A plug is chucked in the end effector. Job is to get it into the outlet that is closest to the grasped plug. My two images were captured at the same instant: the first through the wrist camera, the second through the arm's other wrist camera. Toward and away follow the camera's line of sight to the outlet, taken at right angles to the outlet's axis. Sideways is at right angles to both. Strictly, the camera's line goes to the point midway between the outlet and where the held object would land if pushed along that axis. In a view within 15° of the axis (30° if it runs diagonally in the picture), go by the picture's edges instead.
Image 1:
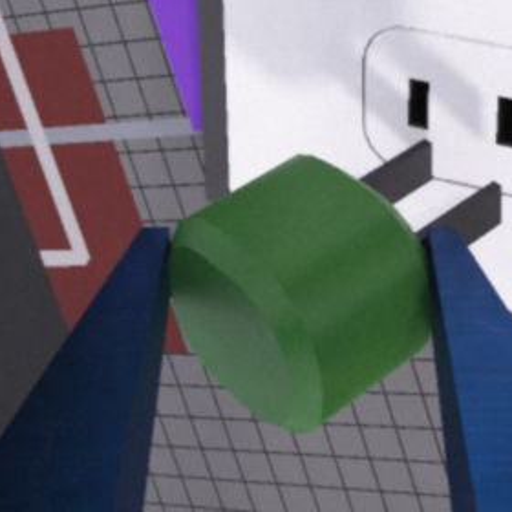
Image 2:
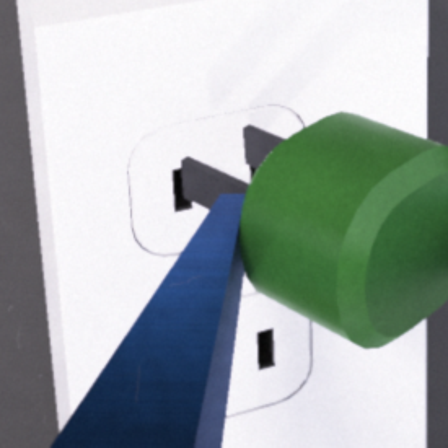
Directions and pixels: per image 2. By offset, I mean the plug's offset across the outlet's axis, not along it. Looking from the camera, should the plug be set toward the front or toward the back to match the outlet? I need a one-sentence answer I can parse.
It should be set toward the back.
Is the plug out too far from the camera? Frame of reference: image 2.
No
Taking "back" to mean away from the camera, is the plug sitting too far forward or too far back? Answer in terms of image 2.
too far forward
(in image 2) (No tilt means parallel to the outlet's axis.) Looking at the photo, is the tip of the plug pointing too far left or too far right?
It's pointing too far left.
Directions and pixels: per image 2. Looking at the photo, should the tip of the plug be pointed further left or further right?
It should be pointed further right.
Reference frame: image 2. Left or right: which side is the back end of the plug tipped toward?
Right
